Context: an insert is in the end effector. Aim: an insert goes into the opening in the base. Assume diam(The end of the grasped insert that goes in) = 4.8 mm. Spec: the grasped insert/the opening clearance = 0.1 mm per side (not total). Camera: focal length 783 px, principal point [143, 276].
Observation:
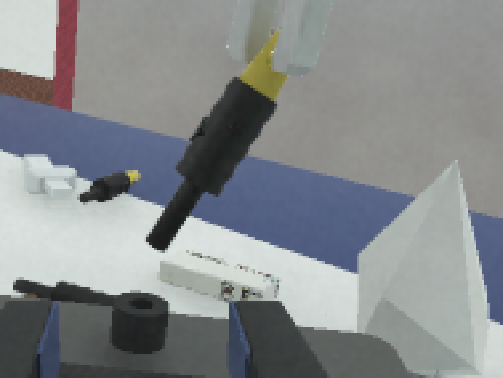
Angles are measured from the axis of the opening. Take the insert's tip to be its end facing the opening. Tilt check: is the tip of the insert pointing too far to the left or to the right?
left

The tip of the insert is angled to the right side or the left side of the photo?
It is angled to the left side.

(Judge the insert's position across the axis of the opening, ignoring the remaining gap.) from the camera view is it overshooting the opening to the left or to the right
to the right

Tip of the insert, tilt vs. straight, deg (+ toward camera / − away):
6°

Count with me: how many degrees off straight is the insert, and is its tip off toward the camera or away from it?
6 degrees, toward the camera.
